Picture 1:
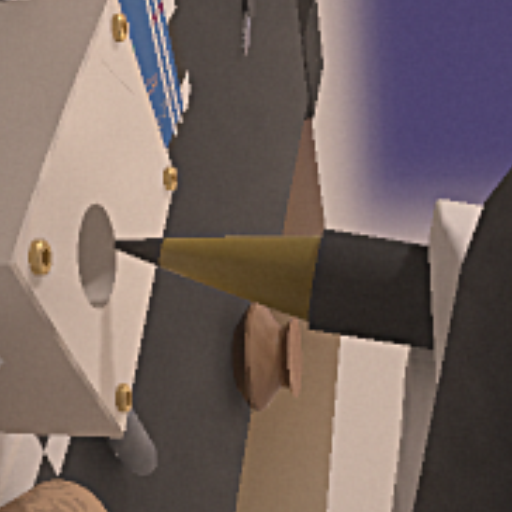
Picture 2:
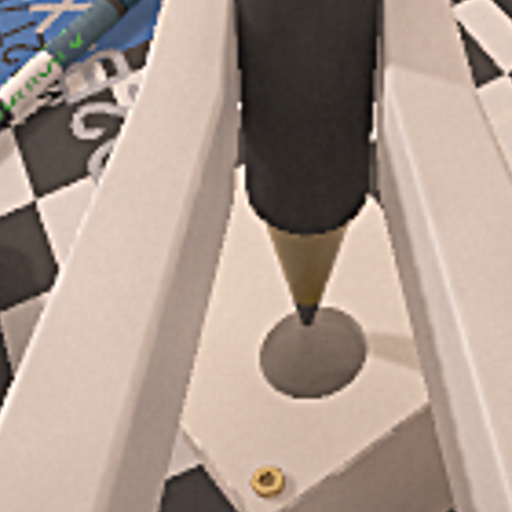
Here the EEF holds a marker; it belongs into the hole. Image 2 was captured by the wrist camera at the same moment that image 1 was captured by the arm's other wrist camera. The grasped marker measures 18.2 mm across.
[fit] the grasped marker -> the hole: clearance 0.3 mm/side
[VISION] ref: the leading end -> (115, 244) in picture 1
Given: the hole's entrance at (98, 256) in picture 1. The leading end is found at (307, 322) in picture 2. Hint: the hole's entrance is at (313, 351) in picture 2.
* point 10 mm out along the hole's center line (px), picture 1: (150, 255)
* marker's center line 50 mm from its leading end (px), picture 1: (387, 290)
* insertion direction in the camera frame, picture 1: [-1.00, 0.04, 0.02]
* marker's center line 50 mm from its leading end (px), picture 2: (307, 129)
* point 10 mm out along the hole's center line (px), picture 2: (300, 321)
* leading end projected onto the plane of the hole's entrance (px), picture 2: (309, 327)
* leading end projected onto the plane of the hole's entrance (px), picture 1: (107, 244)
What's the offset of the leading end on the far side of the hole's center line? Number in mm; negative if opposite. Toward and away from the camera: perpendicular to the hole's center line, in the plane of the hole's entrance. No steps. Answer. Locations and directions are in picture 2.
5.1
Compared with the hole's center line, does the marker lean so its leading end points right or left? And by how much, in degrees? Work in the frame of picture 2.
left, 11 deg
